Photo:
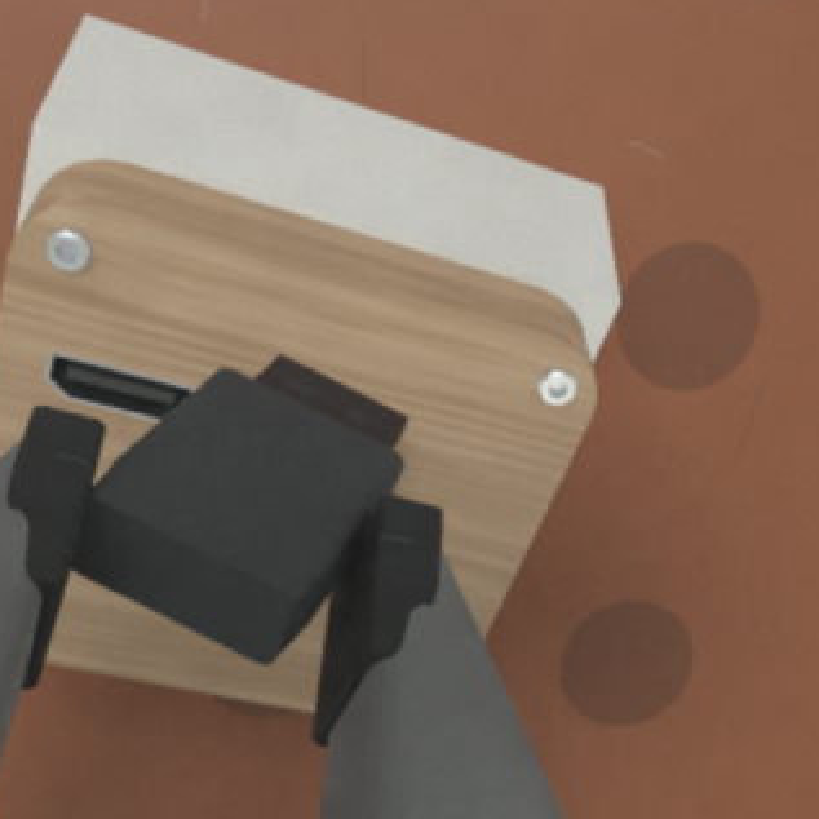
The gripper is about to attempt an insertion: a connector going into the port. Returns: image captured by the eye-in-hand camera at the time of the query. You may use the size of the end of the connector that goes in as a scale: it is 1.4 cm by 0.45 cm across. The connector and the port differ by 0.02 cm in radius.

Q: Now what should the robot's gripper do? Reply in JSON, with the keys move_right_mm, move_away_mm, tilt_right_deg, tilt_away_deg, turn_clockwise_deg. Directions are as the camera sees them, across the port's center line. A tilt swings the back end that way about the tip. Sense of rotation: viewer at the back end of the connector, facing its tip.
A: {"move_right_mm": -21.7, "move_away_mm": 11.5, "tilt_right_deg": 21, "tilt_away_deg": 2, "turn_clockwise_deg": -1}
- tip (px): (339, 402)
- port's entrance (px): (119, 390)
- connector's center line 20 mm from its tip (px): (252, 500)
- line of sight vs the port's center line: 34.6°
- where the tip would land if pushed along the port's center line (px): (342, 340)
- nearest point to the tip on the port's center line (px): (99, 455)
